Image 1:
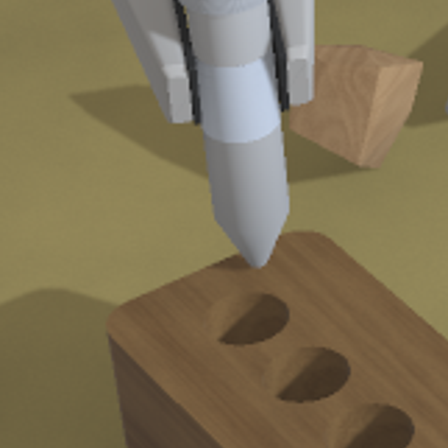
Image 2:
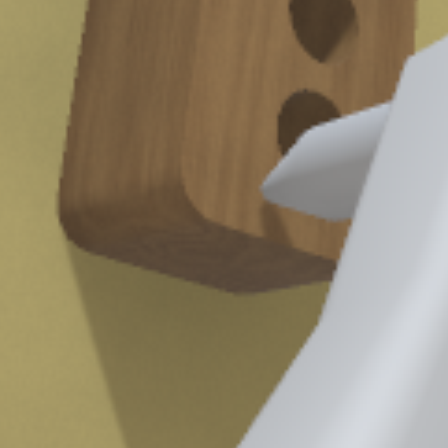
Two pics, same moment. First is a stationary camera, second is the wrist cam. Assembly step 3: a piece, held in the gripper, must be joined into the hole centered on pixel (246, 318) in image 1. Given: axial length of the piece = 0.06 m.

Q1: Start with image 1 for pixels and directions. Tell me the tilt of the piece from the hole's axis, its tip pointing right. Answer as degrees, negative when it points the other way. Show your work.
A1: Tip at [257, 261]
50 mm back along its center line: [228, 13]
If it were straight, that would be at [226, 6]
The difference has a component of 1.0 px right
At about 6.61 px/mm, that's 1.0 / 6.61 = 0.2 mm
Its tail end leans asin(0.2 / 50) = 0° that way
So: 0
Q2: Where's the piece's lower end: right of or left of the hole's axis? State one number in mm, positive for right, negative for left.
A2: 3.0
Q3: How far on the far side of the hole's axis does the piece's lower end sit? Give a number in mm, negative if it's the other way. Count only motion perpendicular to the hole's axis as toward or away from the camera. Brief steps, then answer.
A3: Image 1: tip at [257, 261], hole at [246, 318]
Image 2: tip at [270, 190], hole at [314, 138]
Let g be the gap along the axis, d the offset away from image 1's camera, and s the offset to the right in image 1
s ≈ 3.0 mm
In image 1 it looks 9.1 mm out along the axis: 0.79 g + 0.61 d = 9.1
In image 2 it looks -7.4 mm out along the axis: 0.71 g - 0.57 d - 0.41 s = -7.4
Solving: g = 1.6 mm, d = 12.8 mm
So: 12.8
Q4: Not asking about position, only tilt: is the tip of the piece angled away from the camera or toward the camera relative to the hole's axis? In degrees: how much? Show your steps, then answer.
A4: Tip at [257, 261]
50 mm back along its center line: [228, 13]
If it were straight, that would be at [226, 6]
The difference has a component of 7.2 px toward the camera
At about 3.37 px/mm, that's 7.2 / 3.37 = 2.1 mm
Its tail end leans asin(2.1 / 50) = 2° that way, so its tip points away from the camera
So: 2 deg away
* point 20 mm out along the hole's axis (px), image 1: [233, 219]
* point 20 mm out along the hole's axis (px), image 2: [421, 108]
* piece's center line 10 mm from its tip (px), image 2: [323, 174]
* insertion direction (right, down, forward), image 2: [-0.78, 0.20, 0.59]
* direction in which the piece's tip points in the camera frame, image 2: [-0.79, 0.23, 0.56]
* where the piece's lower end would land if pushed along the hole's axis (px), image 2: [262, 192]
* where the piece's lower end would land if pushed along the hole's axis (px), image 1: [258, 268]
